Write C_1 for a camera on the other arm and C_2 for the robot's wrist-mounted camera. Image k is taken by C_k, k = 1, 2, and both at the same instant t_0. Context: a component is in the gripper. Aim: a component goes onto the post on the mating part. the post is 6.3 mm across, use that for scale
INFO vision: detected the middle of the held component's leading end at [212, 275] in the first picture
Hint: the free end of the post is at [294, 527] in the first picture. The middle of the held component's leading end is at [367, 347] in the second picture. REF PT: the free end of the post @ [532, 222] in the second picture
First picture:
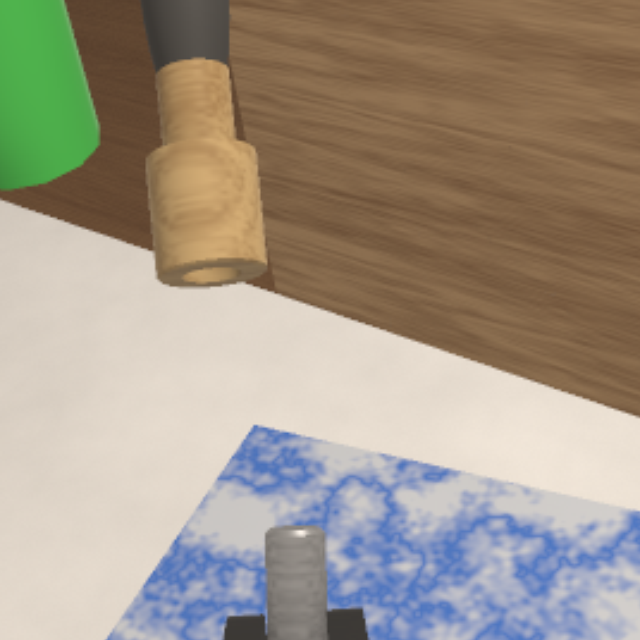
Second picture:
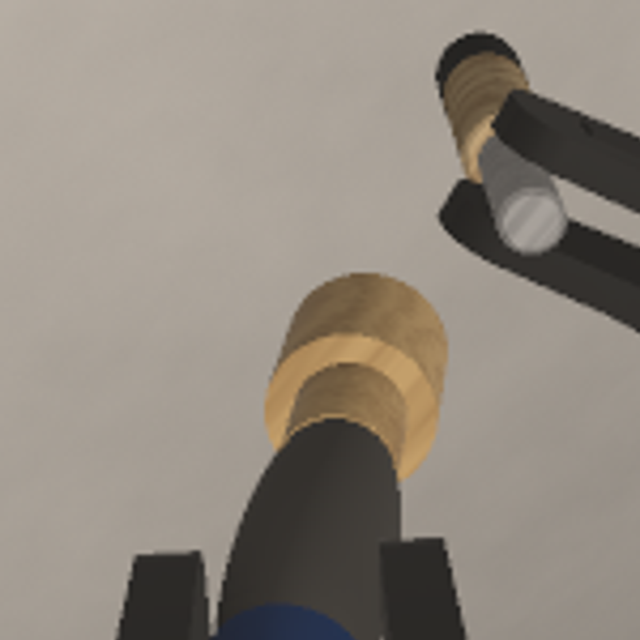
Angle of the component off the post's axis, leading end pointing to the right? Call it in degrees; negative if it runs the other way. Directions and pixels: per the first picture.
4

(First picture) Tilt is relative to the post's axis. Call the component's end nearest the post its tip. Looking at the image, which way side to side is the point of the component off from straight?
Right

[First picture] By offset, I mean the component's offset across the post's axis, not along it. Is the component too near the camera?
No

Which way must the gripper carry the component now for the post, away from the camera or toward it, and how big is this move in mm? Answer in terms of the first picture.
Toward the camera, 14 mm.

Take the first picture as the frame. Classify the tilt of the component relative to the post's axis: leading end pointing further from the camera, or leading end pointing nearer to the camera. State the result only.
Nearer

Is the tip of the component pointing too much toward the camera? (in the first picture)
Yes

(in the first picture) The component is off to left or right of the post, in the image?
Left

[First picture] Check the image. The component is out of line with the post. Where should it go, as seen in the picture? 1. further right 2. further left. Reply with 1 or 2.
1
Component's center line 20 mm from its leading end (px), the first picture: [194, 100]
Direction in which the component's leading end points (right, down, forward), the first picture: [0.10, 0.99, -0.04]
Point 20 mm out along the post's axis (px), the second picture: [560, 297]
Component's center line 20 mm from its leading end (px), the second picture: [341, 453]
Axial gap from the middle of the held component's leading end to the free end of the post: 27 mm
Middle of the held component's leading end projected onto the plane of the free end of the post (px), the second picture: [355, 239]
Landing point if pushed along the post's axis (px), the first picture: [220, 518]

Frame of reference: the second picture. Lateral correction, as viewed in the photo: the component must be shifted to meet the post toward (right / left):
Right

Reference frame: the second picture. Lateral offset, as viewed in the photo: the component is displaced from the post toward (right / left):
Left
